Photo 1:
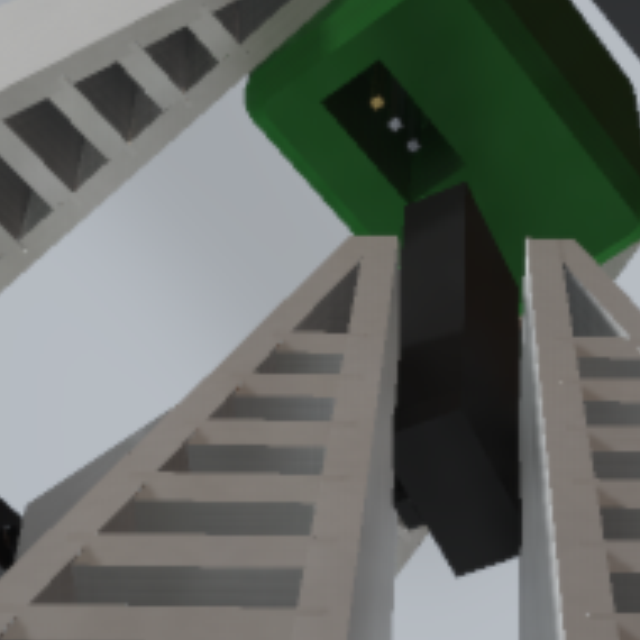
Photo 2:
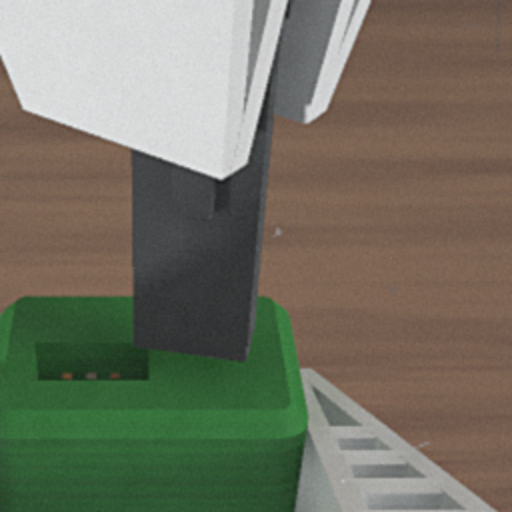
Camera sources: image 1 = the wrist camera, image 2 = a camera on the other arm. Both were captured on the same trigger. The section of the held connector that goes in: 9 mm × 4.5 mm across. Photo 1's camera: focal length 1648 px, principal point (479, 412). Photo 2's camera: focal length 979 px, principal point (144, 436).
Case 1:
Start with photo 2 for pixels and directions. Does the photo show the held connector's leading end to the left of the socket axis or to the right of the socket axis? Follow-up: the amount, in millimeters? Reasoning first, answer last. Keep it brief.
Tip at (194, 340), socket at (90, 361)
Gap along the axis ≈ 2.6 mm
Pushed straight in, it lands at (193, 365)
Its miss has a component of 102.8 px right
Scale that way ≈ 12.16 px/mm
Offset = 102.8 / 12.16 = 8.5 mm
So: right, 8.5 mm
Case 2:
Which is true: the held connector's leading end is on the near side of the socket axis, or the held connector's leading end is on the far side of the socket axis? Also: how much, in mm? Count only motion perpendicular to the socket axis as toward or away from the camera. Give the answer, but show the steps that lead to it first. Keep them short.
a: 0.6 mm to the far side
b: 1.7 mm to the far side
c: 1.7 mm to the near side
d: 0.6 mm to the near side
Photo 2: tip at (194, 340), socket at (90, 361)
Photo 1: tip at (462, 245), socket at (394, 133)
Let g be the gap along the axis, d the offset away from photo 2's camera, and s the offset to the right in photo 2
s ≈ 8.5 mm
In photo 2 it looks 1.4 mm out along the axis: 0.79 g + 0.61 d - 0.04 s = 1.4
In photo 1 it looks 7.0 mm out along the axis: 0.42 g - 0.63 d + 0.65 s = 7.0
Solving: g = 2.6 mm, d = -0.6 mm
So: d
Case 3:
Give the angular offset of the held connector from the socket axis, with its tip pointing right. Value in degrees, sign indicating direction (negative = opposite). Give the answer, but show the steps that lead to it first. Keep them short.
Tip at (194, 340)
10 mm back along its center line: (199, 230)
If it were straight, that would be at (199, 230)
The difference has a component of 0.0 px left
At about 13.64 px/mm, that's 0.0 / 13.64 = 0.0 mm
Its tail end leans asin(0.0 / 10) = 0° that way
So: 0
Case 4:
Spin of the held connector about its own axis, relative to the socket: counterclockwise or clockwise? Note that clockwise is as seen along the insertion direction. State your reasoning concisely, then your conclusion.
Across its tip, its midline runs from (139, 332) to (250, 347)
Matched to the socket, that would run from (138, 340) to (250, 340)
So it's rolled about 13° clockwise
So: clockwise
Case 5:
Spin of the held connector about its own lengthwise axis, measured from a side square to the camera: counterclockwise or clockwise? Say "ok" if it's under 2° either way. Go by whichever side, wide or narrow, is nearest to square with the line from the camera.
clockwise
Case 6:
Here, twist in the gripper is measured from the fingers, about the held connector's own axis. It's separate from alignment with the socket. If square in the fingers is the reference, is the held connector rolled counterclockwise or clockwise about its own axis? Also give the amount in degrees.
counterclockwise, 25°
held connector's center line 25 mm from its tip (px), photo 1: (459, 459)
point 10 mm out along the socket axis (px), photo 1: (387, 201)
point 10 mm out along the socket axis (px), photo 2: (85, 257)
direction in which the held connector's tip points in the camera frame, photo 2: [0.00, 0.74, 0.67]
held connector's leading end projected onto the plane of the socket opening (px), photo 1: (462, 227)
